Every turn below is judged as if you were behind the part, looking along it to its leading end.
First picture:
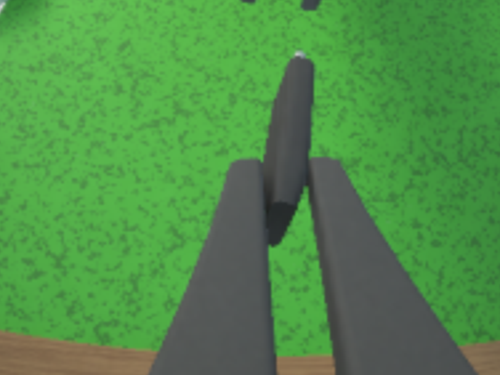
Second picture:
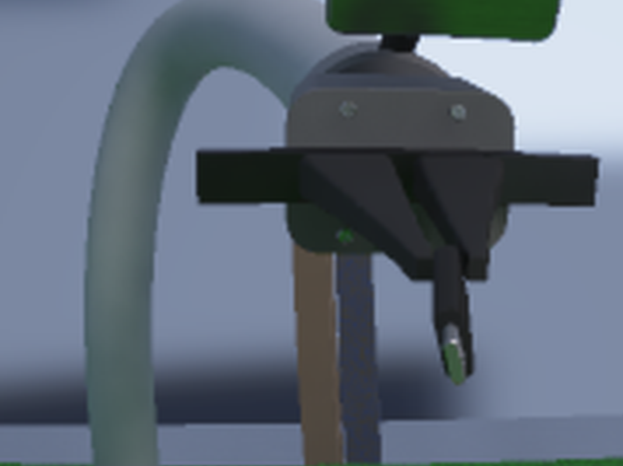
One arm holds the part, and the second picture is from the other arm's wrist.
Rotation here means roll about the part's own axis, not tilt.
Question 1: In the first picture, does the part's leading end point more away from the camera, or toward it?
away
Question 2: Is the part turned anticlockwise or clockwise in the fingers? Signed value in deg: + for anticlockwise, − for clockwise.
-15.6
